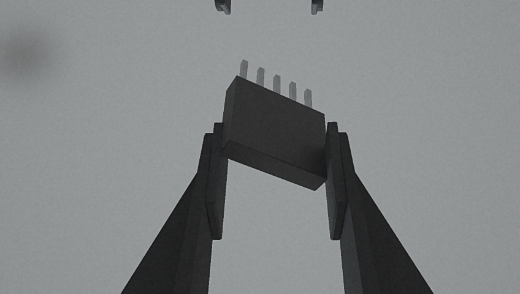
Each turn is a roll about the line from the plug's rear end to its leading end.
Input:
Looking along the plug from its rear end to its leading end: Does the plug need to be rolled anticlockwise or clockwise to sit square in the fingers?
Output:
Anticlockwise
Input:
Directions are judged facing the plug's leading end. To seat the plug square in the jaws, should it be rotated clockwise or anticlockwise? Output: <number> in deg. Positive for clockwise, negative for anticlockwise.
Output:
30
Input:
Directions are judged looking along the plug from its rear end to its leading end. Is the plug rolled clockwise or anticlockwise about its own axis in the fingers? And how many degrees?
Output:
Clockwise, 30 degrees
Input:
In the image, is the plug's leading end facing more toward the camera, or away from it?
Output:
Away
